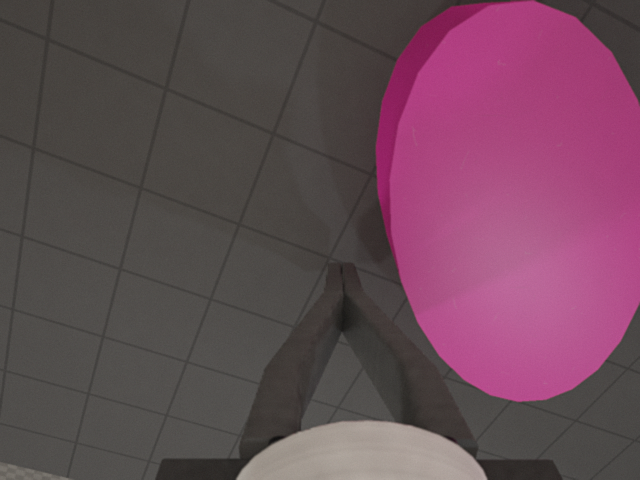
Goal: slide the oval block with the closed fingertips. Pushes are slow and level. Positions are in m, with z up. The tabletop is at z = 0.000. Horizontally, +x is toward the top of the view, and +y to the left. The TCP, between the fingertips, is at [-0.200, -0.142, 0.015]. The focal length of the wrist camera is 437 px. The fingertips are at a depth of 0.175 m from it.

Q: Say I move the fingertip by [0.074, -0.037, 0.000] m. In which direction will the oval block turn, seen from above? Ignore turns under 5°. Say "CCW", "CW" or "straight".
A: CW
